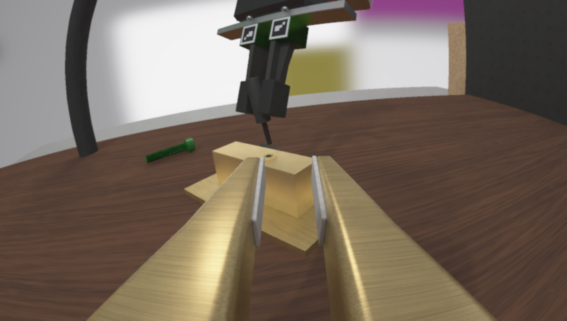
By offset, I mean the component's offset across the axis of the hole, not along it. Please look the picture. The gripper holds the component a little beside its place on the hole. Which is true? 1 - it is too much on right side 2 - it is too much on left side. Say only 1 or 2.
1
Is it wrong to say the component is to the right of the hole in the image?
No
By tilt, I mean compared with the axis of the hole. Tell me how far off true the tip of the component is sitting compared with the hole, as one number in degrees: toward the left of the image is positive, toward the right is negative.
-7°
